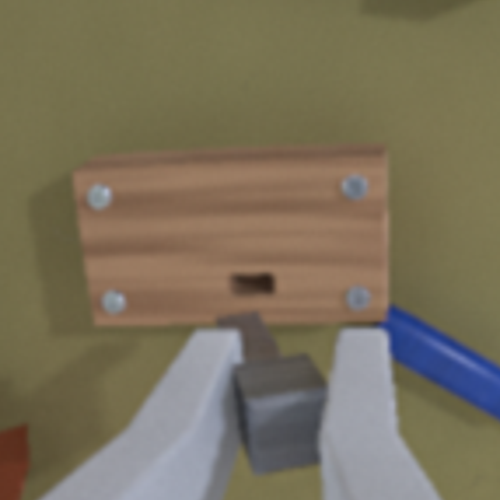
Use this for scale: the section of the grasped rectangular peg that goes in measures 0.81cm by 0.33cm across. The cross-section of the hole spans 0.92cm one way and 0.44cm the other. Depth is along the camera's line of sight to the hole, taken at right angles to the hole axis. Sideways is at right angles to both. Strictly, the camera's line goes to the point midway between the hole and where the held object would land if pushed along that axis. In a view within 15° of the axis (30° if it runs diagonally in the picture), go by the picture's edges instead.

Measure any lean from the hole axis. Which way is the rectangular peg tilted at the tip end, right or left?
Left
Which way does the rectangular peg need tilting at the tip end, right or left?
Right
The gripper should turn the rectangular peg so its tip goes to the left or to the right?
So the tip goes to the right.
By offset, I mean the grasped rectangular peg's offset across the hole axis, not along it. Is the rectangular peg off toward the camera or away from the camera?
away from the camera
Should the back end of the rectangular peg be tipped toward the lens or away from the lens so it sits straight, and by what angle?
Away from the lens, 13°
